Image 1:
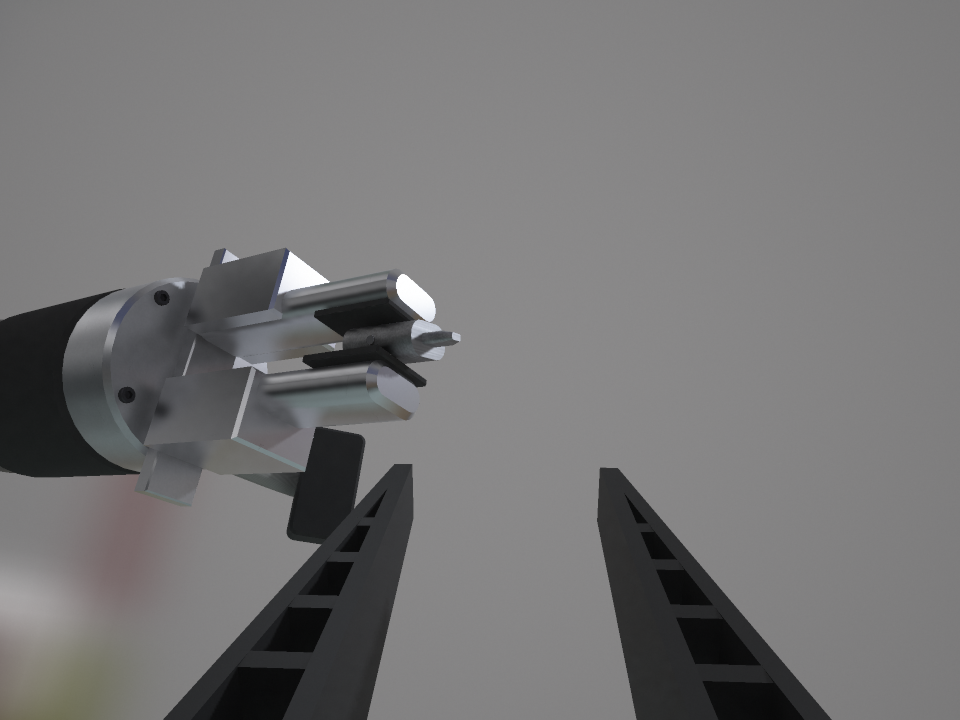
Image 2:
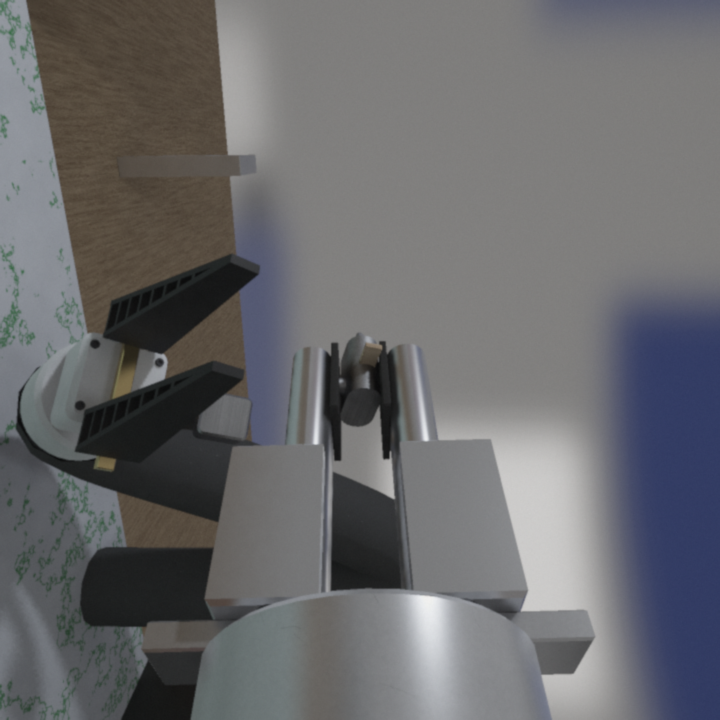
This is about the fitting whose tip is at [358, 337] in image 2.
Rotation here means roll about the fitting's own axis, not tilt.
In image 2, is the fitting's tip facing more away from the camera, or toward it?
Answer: Away
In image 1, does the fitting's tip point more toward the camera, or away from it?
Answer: Toward
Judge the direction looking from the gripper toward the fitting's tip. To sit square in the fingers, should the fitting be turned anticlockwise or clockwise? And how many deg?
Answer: Anticlockwise, 17°
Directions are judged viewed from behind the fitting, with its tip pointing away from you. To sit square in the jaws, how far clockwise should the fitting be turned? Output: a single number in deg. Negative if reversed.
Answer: -17
